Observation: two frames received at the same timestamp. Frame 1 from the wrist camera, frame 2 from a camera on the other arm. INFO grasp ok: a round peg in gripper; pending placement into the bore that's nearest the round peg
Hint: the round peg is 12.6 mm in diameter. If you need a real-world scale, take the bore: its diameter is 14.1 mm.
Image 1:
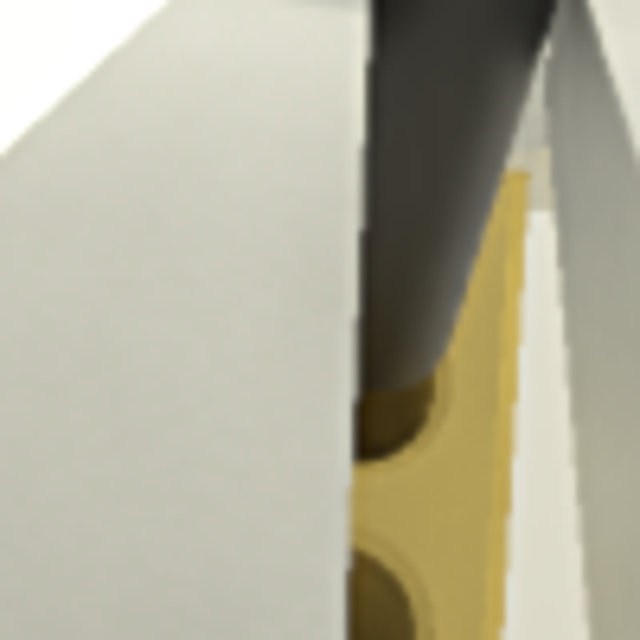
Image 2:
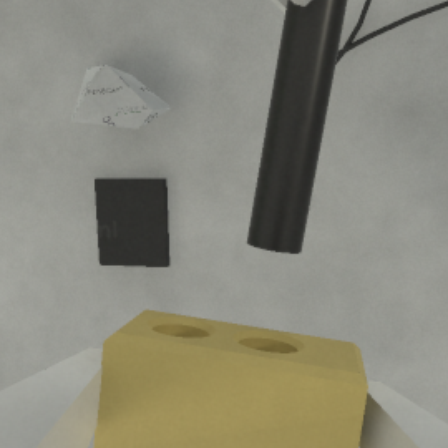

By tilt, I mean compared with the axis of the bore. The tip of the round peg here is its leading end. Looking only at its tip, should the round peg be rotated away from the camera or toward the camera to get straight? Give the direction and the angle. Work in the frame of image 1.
Away from the camera, 3°

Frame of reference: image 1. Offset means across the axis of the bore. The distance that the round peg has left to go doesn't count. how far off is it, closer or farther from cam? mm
closer, 1.6 mm

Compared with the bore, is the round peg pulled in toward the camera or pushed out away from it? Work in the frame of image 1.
Pulled in
